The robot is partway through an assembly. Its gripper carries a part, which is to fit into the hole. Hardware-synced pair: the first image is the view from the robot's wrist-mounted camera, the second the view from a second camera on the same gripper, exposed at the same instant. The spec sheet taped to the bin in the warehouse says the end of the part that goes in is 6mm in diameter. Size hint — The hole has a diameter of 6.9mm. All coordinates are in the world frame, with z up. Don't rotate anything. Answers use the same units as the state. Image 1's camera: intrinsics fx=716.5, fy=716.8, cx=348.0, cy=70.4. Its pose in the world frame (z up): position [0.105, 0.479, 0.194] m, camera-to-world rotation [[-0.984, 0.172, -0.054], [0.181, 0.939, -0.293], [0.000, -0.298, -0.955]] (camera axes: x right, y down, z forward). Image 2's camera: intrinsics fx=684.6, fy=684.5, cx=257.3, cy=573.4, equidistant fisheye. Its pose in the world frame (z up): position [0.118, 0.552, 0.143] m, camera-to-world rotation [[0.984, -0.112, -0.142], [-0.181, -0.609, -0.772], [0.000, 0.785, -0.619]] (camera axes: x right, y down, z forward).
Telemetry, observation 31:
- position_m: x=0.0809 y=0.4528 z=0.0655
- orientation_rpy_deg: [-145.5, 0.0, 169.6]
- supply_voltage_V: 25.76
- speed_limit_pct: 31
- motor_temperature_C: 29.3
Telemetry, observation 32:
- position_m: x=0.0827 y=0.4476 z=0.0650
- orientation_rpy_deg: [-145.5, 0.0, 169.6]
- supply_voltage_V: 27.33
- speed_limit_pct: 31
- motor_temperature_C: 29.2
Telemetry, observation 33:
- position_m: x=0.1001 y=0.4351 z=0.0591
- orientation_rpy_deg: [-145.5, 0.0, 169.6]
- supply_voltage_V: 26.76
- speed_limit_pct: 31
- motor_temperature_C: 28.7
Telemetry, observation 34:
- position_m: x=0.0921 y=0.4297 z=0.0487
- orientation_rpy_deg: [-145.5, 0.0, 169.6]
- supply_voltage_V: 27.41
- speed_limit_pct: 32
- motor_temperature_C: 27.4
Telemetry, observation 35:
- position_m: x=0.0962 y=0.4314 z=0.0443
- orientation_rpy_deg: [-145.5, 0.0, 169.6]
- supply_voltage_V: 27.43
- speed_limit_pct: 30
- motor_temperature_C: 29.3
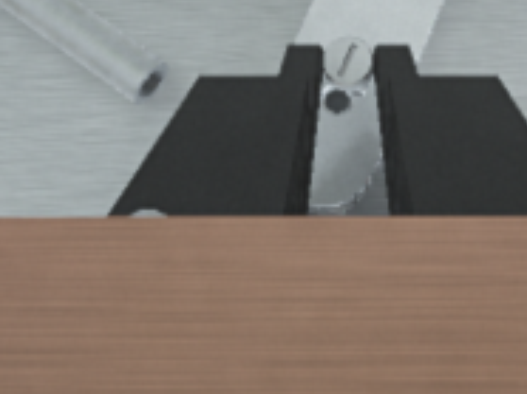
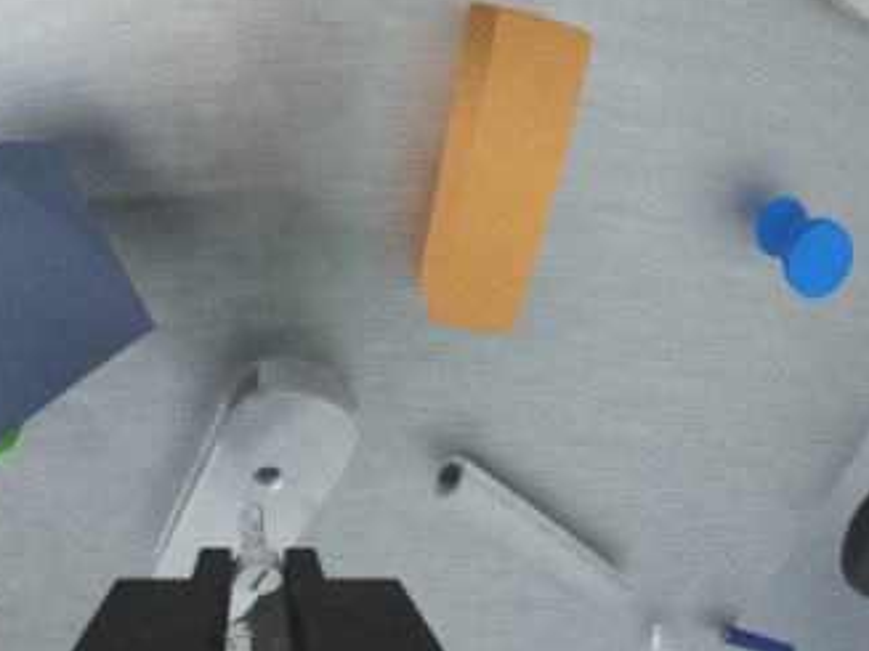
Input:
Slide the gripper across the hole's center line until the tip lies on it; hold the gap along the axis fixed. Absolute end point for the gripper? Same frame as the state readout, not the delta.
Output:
x=0.1008 y=0.4309 z=0.0443

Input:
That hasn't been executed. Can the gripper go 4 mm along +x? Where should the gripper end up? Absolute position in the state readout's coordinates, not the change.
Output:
x=0.1002 y=0.4314 z=0.0443
